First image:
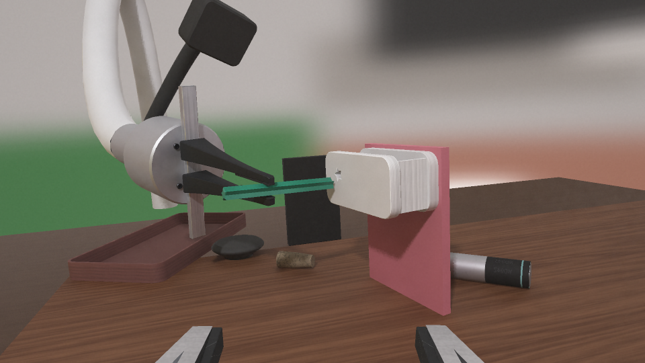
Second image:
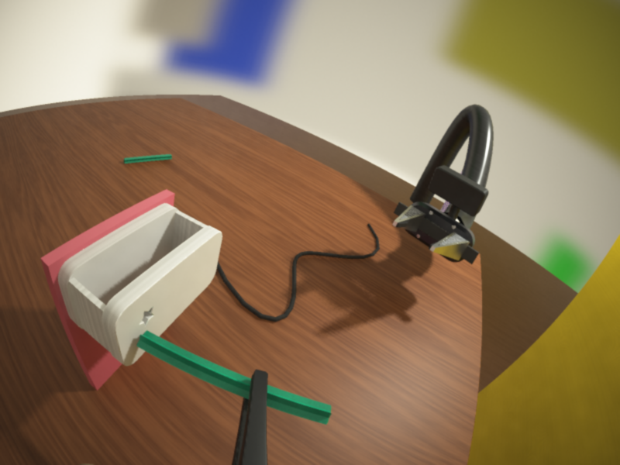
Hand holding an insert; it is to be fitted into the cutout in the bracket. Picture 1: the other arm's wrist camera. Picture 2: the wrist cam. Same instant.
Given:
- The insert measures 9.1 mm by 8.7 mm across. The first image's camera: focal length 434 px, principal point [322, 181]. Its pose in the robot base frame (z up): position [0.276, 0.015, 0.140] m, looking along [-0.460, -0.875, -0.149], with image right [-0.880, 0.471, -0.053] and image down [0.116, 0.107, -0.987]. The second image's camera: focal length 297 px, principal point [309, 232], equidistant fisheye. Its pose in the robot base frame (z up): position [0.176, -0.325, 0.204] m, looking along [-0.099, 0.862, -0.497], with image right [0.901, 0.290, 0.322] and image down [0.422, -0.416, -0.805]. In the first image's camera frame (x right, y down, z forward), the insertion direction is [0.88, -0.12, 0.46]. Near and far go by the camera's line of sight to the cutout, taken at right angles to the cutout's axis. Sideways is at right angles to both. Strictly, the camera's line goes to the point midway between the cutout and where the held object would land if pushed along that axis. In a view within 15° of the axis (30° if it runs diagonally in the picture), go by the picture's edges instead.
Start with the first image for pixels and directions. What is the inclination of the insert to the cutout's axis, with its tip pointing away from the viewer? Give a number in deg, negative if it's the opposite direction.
6
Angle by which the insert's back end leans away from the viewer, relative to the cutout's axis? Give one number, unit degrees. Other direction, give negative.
-6
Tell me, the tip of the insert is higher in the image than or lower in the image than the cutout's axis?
lower
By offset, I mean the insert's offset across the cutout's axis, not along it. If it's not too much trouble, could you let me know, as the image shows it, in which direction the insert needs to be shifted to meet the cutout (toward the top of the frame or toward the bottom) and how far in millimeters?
Toward the top of the frame, 6.0 mm
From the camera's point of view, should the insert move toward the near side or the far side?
Toward the near side.
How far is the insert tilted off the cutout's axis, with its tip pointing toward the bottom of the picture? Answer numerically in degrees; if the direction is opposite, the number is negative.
2
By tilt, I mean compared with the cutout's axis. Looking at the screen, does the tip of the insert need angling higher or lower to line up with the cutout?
Higher
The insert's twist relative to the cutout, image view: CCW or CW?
CW
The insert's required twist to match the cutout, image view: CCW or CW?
CCW
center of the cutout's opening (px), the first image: [338, 174]
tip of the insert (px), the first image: [331, 183]
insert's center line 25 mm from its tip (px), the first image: [303, 186]
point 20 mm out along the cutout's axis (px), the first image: [314, 177]
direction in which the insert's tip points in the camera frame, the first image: [0.83, -0.08, 0.55]
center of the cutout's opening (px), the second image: [147, 316]
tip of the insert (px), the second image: [141, 339]
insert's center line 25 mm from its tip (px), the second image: [190, 364]
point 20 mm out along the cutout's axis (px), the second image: [183, 340]
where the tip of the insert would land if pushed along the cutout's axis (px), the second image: [138, 336]
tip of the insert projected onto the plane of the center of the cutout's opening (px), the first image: [333, 183]
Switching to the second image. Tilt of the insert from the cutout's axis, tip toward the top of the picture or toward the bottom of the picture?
down
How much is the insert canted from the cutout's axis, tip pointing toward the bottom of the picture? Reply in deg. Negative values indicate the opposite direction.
6
